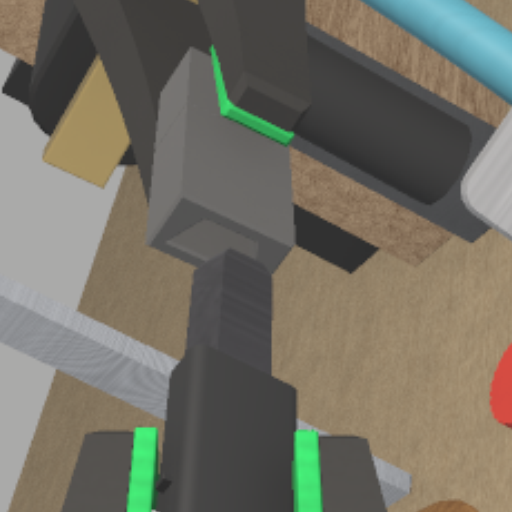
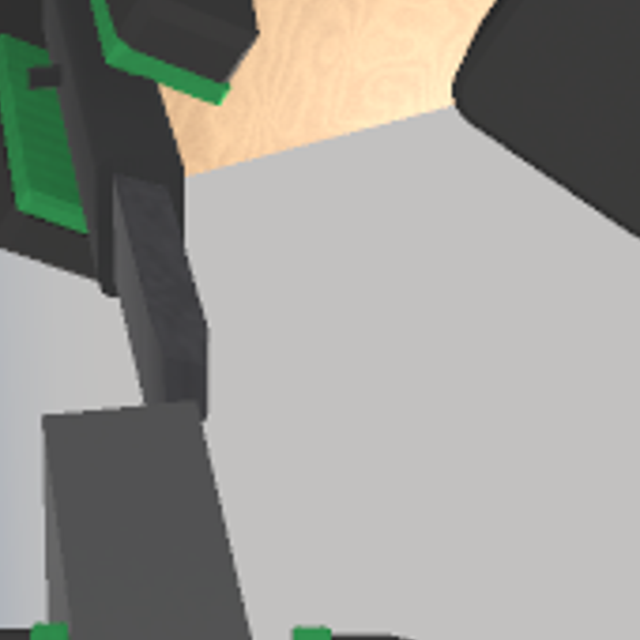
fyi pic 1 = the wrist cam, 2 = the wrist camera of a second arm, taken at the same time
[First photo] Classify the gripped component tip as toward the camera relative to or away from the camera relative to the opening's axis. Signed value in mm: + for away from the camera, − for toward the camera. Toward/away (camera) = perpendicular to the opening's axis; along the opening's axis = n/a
-4.7

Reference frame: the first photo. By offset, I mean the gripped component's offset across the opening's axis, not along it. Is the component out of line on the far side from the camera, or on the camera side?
On the camera side, 4.7 mm.

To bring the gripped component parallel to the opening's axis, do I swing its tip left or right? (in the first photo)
Left

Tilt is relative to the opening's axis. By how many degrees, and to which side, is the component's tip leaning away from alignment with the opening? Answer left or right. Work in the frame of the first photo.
2 degrees, right

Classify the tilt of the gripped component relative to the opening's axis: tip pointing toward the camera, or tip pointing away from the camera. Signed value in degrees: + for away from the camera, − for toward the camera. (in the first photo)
0

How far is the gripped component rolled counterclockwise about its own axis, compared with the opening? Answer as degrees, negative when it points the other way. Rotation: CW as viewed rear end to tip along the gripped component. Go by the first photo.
-1
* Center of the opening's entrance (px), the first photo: (220, 246)
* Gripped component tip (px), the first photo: (240, 263)
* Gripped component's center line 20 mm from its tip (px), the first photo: (232, 402)
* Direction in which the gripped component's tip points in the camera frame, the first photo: [0.03, -0.47, 0.88]
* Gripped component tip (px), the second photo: (185, 395)
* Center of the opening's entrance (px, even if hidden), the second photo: (119, 503)
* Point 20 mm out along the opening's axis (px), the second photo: (80, 283)
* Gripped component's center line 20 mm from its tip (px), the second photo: (136, 208)
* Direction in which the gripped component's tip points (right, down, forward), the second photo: [0.17, 0.43, -0.89]
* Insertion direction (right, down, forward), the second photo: [0.15, 0.46, -0.87]
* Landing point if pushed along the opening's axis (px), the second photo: (209, 498)
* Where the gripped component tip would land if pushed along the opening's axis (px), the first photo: (240, 213)

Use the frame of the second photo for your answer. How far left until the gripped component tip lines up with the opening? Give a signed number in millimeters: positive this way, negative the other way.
5.1

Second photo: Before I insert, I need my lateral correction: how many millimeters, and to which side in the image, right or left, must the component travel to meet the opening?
5.1 mm, left

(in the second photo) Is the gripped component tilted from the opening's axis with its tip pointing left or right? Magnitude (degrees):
Right, 1°
